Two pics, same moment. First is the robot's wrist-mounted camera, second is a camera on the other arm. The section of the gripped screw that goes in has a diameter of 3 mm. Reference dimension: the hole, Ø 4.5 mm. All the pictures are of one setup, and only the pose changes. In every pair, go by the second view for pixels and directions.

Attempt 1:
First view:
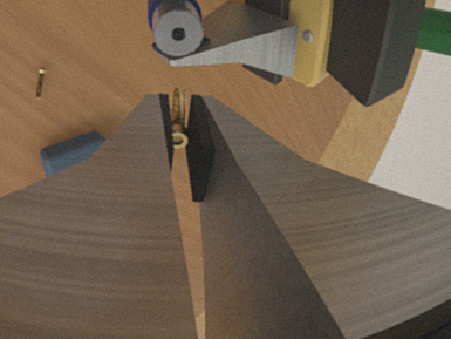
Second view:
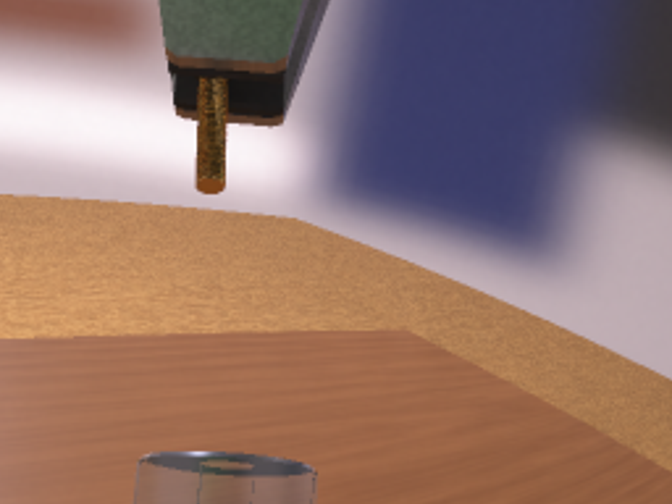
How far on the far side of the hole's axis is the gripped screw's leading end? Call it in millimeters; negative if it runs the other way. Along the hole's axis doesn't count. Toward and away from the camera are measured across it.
+2.0

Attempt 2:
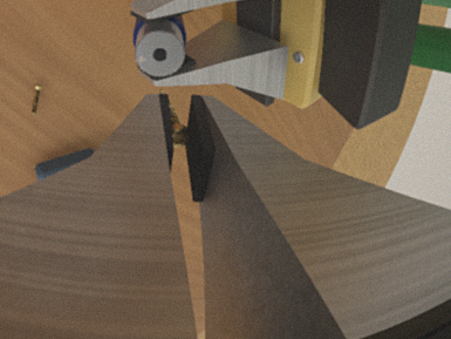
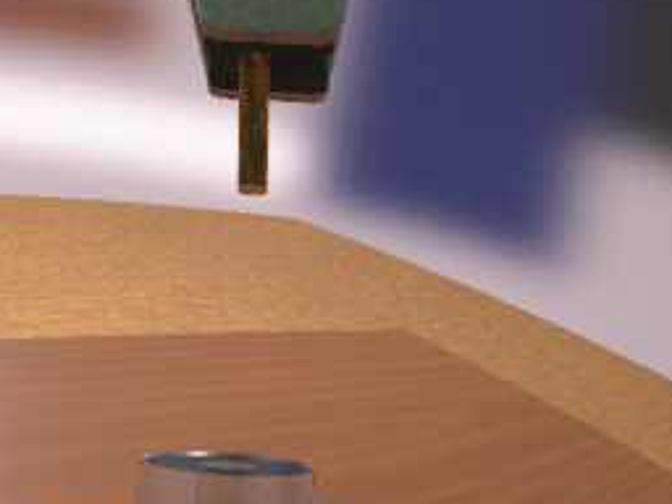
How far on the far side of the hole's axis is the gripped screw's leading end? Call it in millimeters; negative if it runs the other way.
-0.1

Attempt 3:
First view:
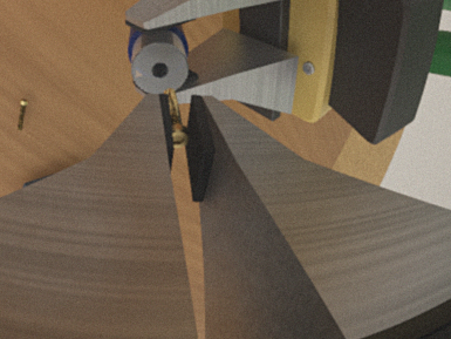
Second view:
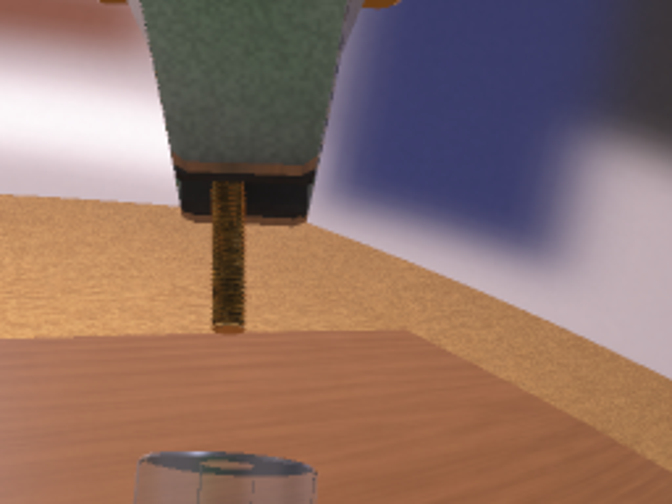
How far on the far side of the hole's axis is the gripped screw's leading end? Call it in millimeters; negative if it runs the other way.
-1.9

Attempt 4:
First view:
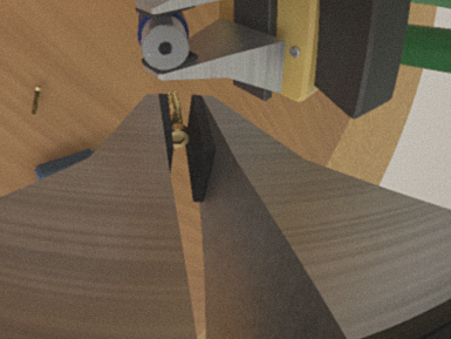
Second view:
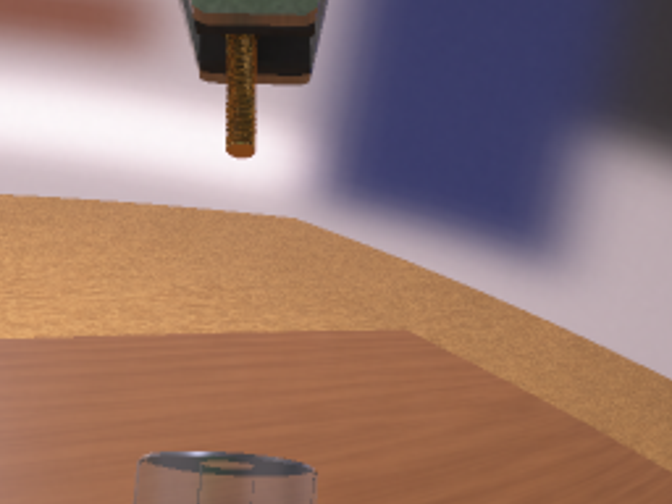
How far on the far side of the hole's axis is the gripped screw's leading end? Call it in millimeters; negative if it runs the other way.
0.0

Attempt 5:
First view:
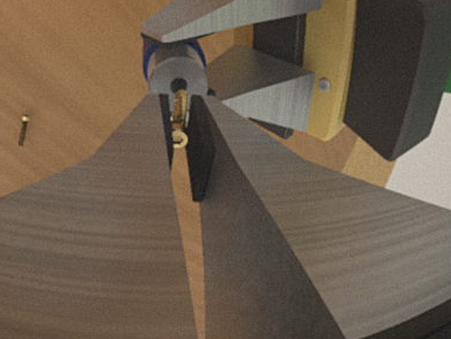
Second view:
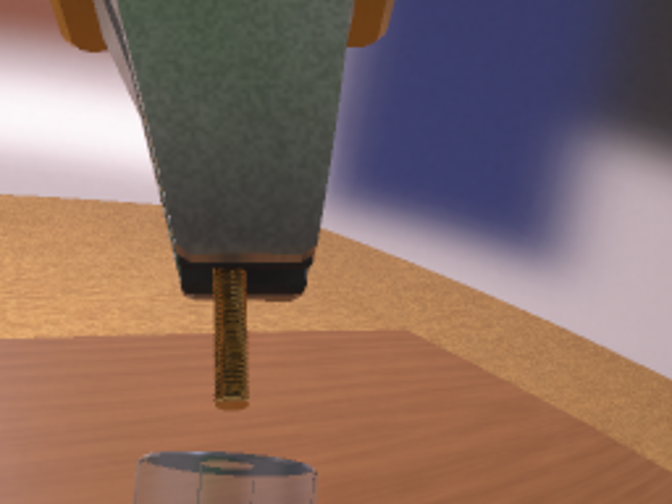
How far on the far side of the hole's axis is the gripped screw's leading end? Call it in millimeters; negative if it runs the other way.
-0.3

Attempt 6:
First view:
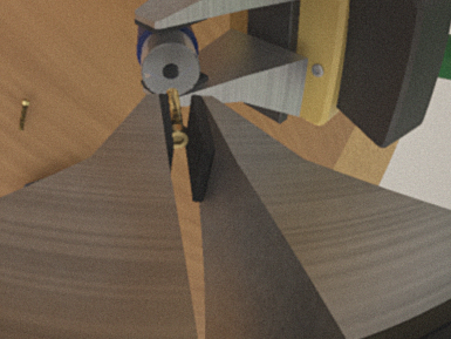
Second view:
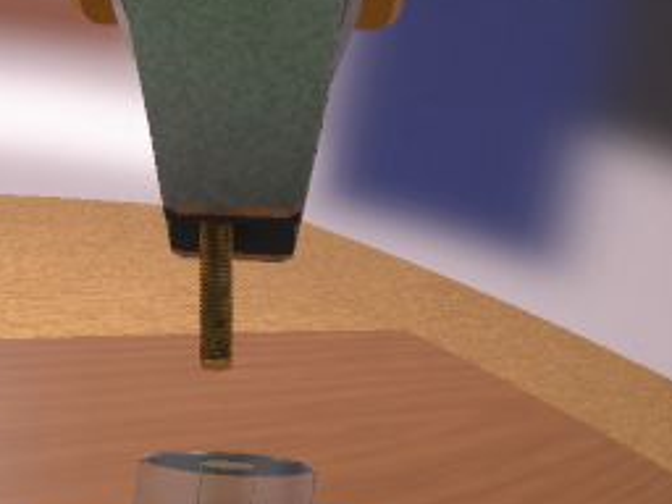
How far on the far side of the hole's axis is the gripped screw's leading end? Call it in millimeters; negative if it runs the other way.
+0.1
